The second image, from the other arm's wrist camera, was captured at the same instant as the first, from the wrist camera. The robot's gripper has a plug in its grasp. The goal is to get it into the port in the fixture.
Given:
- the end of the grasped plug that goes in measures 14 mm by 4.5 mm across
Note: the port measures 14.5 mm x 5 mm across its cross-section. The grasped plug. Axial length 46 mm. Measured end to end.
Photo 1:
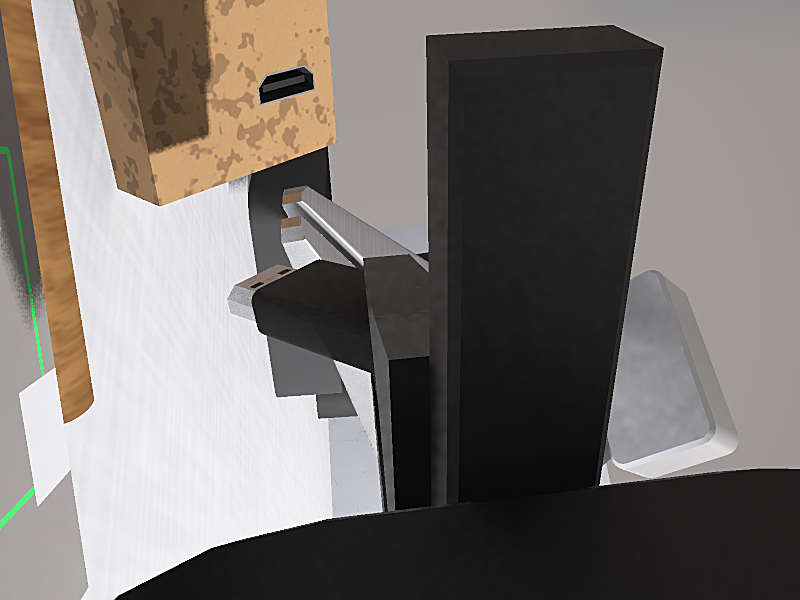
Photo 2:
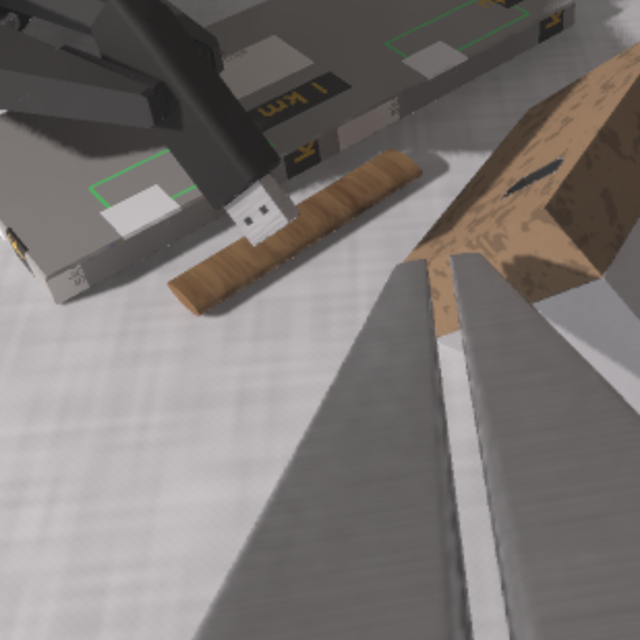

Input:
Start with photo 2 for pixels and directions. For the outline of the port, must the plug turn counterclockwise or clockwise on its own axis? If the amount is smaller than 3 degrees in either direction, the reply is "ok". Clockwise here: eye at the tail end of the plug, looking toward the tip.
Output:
ok
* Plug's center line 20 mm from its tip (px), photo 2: [210, 135]
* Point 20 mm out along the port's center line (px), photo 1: [357, 98]
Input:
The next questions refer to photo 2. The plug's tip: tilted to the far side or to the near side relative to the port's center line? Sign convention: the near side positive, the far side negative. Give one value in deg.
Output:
5
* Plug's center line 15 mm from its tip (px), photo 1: [314, 302]
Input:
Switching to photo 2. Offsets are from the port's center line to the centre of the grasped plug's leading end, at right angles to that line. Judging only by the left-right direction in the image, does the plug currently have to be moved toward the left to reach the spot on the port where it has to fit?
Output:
No
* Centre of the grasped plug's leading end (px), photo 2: [280, 228]
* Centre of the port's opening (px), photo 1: [286, 83]
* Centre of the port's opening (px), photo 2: [534, 176]
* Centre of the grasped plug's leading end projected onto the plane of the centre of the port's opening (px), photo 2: [363, 317]
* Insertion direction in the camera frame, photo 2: [0.64, 0.73, 0.22]
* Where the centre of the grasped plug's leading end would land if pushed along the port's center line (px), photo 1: [186, 252]
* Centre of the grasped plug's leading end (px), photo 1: [258, 285]
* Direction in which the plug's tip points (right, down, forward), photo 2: [0.58, 0.81, 0.14]
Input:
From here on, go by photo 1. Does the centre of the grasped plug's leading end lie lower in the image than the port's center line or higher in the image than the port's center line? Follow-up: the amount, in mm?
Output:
37.9 mm lower
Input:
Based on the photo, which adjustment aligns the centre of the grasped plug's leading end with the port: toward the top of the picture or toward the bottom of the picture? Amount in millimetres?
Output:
37.9 mm up
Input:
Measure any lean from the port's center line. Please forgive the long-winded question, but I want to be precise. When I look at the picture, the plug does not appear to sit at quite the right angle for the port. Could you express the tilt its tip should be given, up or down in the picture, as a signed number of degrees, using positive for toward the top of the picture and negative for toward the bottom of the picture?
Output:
+6°
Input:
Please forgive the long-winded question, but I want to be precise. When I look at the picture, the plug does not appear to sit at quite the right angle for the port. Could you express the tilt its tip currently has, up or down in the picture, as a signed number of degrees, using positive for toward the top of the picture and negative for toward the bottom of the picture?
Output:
-6°
